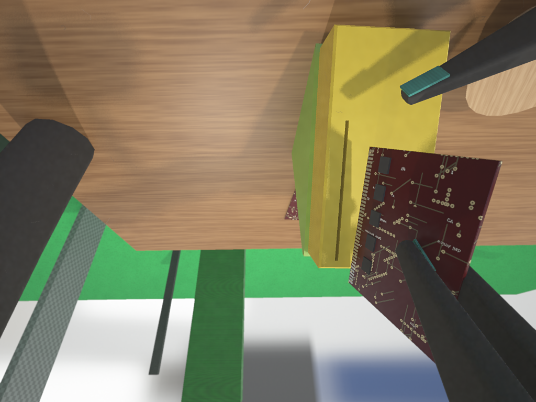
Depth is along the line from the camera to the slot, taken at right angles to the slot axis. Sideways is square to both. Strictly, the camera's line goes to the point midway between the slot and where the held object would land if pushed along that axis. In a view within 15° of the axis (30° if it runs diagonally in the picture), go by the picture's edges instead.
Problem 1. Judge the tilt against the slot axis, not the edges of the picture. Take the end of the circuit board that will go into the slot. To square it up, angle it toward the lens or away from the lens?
Away from the lens

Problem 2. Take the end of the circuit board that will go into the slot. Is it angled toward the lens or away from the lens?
Toward the lens

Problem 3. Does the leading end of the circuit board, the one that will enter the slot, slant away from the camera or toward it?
toward

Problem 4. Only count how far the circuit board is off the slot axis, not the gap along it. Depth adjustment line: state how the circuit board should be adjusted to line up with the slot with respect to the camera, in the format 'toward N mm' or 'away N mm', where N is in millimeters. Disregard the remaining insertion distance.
toward 13.7 mm

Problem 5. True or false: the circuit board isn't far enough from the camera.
False

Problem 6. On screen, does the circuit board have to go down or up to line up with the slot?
Up

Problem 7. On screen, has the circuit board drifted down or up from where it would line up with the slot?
Down

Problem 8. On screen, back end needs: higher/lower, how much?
Higher, 2.1°
